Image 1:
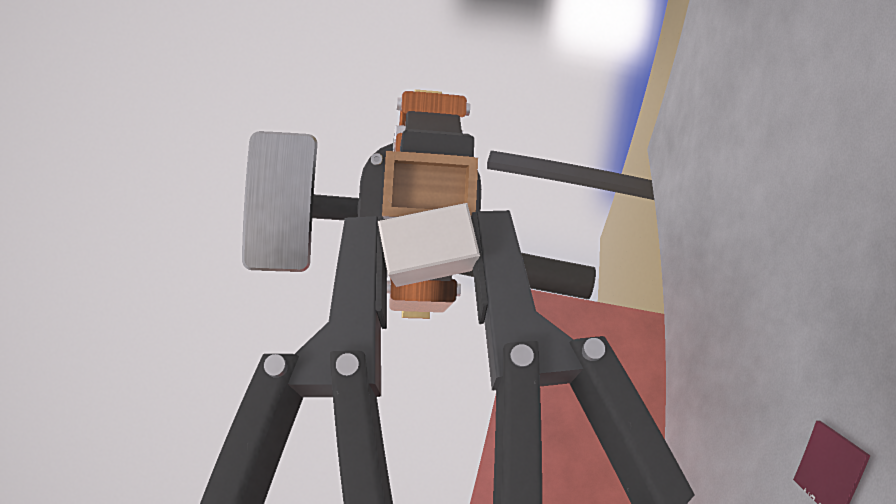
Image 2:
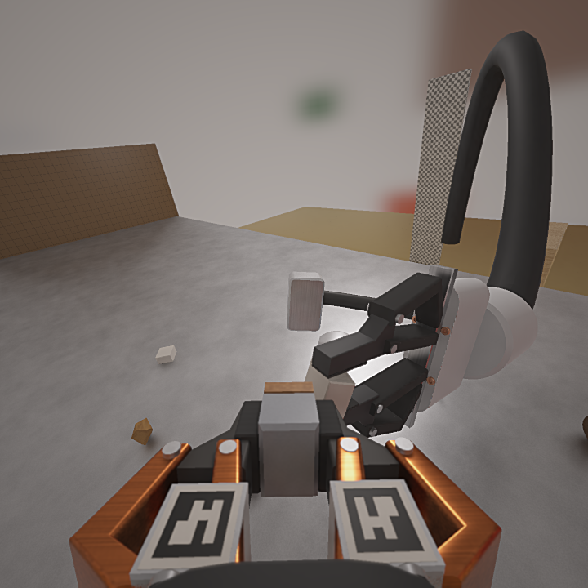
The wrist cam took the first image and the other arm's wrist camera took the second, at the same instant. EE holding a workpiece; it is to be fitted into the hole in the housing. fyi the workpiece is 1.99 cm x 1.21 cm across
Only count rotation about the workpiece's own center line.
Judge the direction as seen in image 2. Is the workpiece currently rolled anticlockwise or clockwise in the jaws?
Clockwise

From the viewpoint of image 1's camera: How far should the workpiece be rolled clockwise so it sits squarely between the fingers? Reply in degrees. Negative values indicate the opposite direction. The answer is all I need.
9

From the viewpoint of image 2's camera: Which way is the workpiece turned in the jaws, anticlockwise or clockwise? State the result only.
Clockwise

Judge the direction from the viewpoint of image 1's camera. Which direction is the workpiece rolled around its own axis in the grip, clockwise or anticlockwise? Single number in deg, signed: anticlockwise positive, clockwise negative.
9
